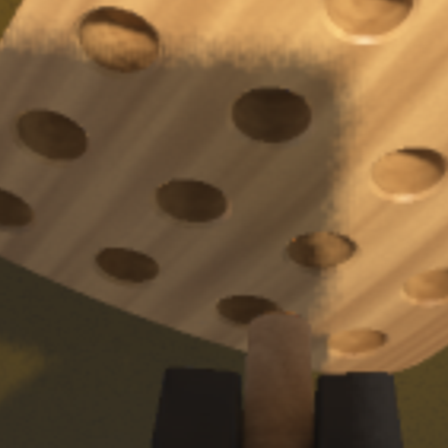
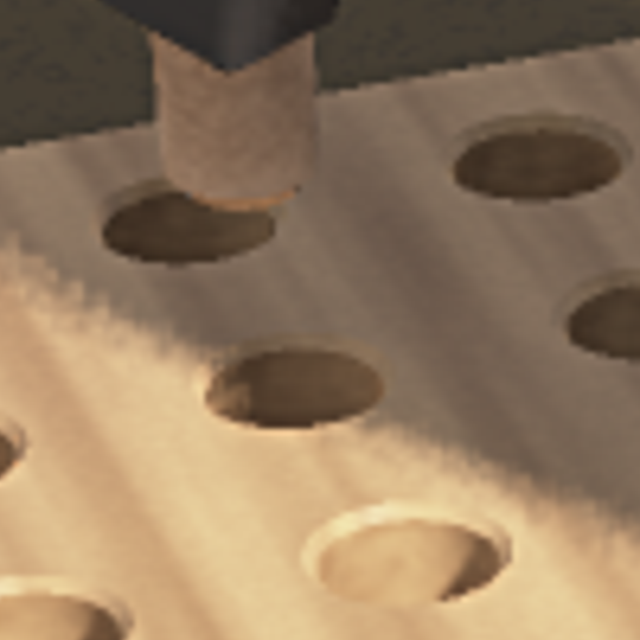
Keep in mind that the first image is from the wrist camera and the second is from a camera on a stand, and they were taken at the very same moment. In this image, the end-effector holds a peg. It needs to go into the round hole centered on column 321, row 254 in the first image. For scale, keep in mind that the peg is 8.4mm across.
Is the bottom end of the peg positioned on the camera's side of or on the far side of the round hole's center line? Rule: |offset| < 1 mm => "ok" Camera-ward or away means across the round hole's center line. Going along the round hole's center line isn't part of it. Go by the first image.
far side
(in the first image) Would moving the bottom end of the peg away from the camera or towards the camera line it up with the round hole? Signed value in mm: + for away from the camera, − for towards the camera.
-8
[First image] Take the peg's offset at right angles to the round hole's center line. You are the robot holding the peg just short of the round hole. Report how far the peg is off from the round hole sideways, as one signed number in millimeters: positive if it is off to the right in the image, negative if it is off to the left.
-5 mm
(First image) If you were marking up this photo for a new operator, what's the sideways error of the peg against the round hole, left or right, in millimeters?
Left, 5 mm
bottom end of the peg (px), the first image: (280,320)
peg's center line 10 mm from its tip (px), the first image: (278,380)
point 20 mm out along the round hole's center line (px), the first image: (324,375)
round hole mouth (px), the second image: (293,380)
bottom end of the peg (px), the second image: (244,184)
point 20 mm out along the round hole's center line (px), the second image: (267,35)
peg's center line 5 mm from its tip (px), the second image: (237,99)
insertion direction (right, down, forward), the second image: [-0.02, 0.83, 0.55]
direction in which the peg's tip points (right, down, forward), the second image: [-0.02, 0.83, 0.55]
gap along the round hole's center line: 7 mm
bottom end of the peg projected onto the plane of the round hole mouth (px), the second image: (253,300)
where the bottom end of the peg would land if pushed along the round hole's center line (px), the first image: (281,282)
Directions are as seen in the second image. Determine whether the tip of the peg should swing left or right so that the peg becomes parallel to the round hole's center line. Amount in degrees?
0°
